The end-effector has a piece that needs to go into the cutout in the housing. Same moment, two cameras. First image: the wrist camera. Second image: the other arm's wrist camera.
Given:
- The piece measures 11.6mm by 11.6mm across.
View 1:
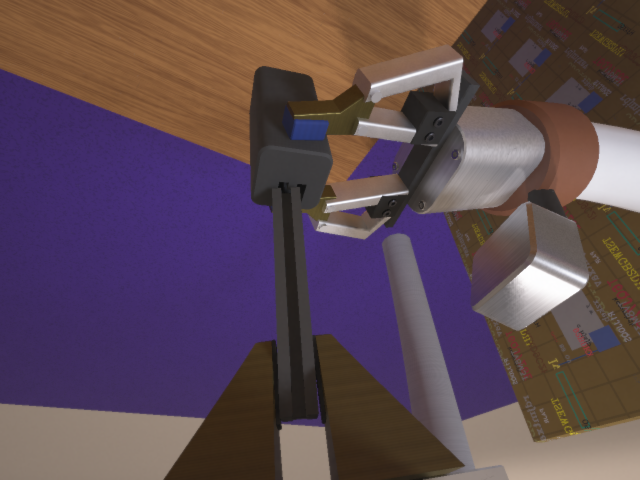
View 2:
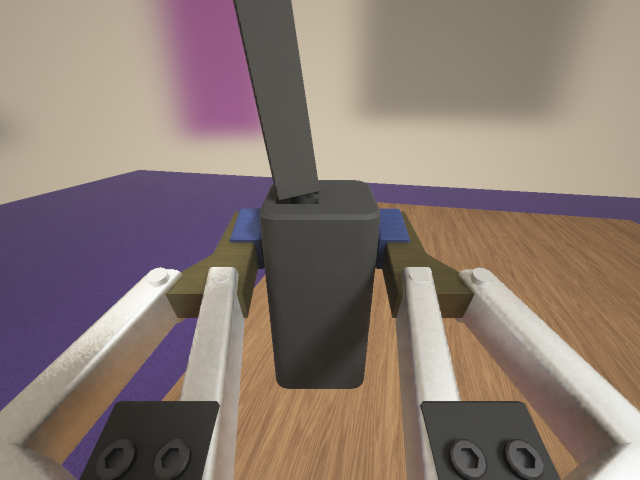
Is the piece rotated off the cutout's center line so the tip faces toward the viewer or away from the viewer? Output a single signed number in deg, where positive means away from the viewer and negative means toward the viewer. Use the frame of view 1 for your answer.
-8
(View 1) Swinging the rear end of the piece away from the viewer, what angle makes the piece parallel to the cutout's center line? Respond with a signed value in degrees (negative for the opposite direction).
-8
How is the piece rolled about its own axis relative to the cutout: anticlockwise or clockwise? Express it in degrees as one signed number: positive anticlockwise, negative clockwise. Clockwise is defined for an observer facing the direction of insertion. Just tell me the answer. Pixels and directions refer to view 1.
14
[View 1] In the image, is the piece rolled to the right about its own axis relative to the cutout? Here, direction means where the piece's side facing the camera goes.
No
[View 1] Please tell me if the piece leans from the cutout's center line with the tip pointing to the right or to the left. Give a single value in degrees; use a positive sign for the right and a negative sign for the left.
2
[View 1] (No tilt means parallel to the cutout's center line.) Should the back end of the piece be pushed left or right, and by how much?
Right, 2°
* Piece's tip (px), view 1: (286, 195)
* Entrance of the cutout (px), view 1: (290, 193)
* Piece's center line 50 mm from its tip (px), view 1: (292, 304)
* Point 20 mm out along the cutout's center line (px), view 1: (294, 227)
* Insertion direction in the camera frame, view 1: [-0.13, -0.77, 0.62]
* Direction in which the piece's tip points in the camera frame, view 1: [-0.10, -0.85, 0.52]
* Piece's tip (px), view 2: (296, 190)
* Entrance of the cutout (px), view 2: (297, 196)
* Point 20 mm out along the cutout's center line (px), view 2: (295, 123)
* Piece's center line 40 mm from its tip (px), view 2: (266, 29)
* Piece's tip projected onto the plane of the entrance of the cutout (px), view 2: (296, 194)
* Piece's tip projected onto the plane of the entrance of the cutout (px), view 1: (286, 194)
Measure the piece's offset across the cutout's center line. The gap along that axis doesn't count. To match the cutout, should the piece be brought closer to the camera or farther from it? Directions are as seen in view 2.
Closer
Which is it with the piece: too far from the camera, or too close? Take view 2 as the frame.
Too far from the camera, 1.8 mm.
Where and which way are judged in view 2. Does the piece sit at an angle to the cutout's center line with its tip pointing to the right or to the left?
Right
